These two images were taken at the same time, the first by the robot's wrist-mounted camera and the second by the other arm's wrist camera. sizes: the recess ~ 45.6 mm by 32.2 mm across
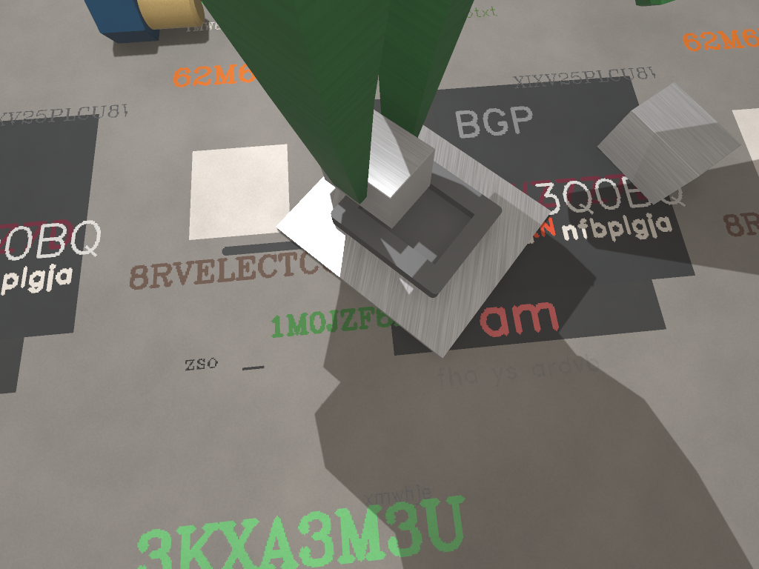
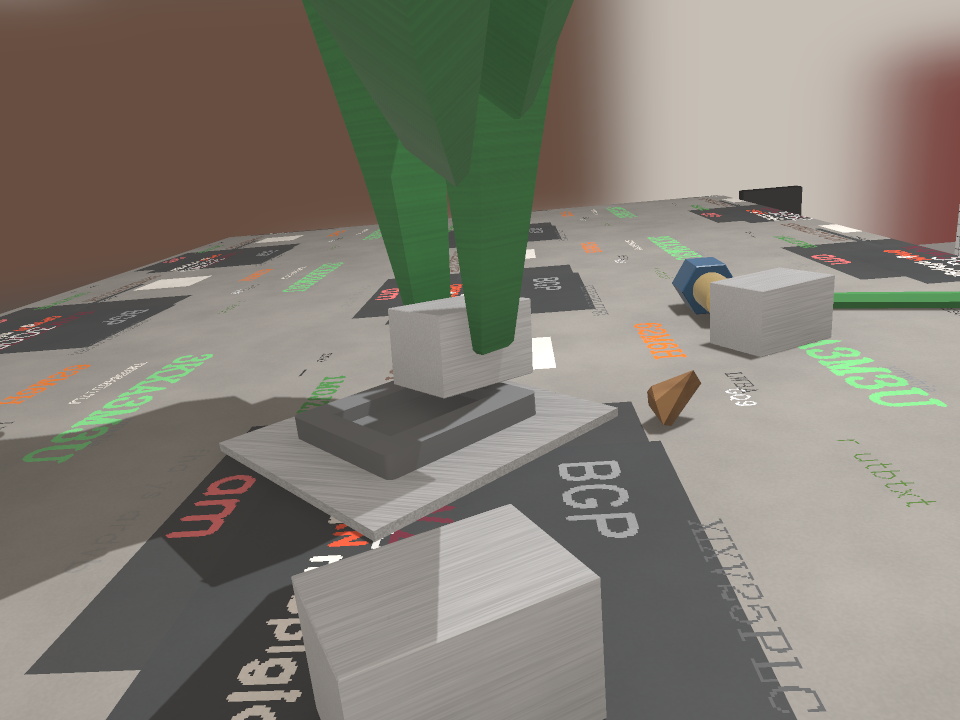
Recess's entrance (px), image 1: [416, 211]
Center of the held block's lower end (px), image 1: [376, 183]
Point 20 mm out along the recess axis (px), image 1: [421, 189]
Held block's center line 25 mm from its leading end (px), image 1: [373, 149]
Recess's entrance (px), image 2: [416, 403]
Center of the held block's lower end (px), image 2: [464, 378]
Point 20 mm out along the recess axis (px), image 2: [409, 347]
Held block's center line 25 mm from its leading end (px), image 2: [460, 310]
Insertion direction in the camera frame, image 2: [0.09, 0.95, 0.29]
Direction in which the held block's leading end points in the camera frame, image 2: [0.05, 0.97, 0.23]
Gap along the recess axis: 1.9 mm
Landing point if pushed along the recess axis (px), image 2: [464, 383]
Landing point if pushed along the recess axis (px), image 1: [376, 185]

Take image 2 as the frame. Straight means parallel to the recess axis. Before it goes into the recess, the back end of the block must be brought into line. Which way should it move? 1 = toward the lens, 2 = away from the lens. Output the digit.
1

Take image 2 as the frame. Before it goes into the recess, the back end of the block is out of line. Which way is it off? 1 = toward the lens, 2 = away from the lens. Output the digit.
2

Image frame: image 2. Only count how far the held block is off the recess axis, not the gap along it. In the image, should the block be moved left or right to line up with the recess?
Left

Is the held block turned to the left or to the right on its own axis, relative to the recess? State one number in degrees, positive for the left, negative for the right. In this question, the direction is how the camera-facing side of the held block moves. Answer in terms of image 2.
1.1

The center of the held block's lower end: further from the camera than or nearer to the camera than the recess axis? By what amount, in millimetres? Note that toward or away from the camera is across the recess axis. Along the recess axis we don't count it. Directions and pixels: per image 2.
Further, 15.1 mm

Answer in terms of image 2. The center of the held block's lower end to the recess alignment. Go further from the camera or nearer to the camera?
Nearer

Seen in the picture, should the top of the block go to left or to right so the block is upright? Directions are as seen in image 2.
left

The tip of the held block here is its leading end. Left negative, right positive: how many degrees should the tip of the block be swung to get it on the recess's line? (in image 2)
2.5°
